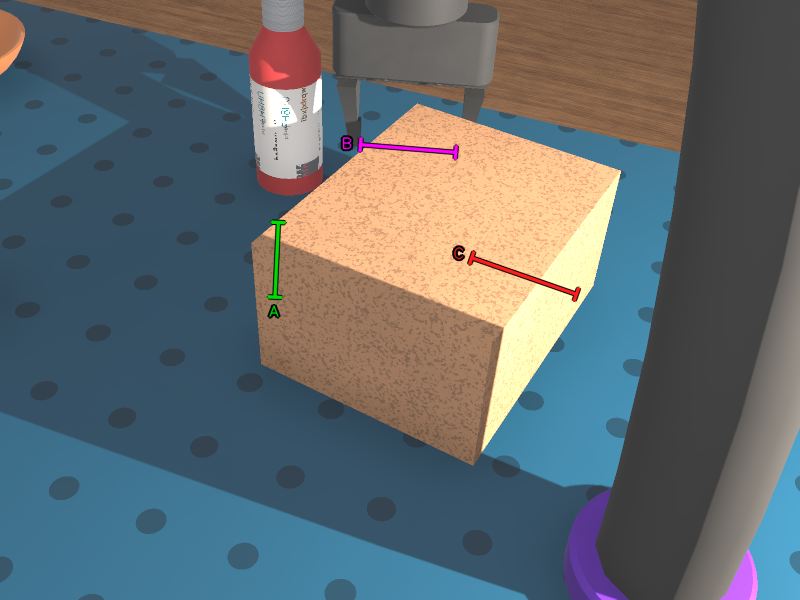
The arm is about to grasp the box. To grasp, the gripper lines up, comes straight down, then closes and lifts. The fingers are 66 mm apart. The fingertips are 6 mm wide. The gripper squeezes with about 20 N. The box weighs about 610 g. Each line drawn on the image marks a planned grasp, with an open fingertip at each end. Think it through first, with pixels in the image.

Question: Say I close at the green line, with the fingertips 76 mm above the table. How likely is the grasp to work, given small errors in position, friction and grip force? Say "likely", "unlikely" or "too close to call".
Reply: Open fingertips: (278, 222) and (275, 297)
Way in: clear.
The fingers overlap it by 17 mm from their tips.
They meet a corner or a slope.
That's too steep for friction to hold.
Answer: unlikely
